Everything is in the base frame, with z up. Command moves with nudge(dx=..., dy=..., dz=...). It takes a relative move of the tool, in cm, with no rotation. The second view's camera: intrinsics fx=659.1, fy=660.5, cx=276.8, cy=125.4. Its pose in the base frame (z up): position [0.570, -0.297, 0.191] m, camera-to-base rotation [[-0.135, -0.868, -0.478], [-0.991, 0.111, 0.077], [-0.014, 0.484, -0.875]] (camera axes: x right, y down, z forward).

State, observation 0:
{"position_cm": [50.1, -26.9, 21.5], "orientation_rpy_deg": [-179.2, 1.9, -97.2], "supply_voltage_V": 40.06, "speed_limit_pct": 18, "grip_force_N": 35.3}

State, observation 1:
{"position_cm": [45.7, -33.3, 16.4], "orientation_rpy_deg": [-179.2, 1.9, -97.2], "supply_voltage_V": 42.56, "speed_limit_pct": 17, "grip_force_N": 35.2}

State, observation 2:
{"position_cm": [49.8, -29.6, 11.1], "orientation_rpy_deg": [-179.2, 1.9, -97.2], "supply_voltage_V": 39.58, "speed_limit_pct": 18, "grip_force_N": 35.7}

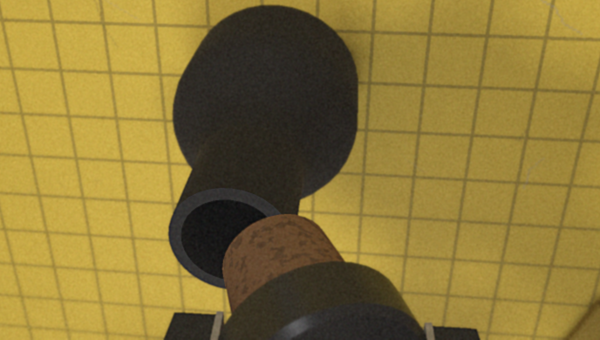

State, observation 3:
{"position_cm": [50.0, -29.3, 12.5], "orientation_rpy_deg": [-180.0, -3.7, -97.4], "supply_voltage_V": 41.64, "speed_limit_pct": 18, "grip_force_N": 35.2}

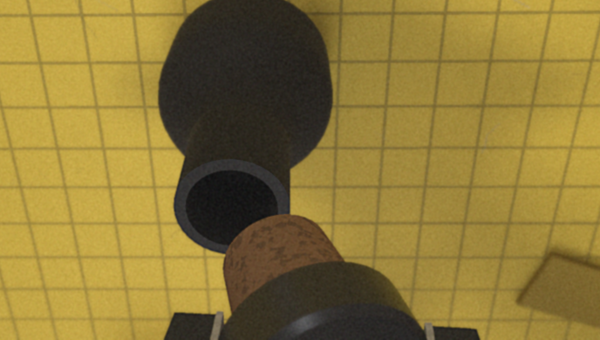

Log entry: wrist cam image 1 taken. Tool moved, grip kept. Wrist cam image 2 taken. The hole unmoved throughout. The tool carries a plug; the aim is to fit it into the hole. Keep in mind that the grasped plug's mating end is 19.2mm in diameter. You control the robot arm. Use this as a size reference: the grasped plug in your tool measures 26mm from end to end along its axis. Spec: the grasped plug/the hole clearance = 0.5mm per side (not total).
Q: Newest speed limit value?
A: 18%
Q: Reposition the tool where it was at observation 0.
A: nudge(dx=0.1, dy=2.4, dz=9.0)
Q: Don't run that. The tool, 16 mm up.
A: nudge(dx=0.0, dy=0.0, dz=1.6)
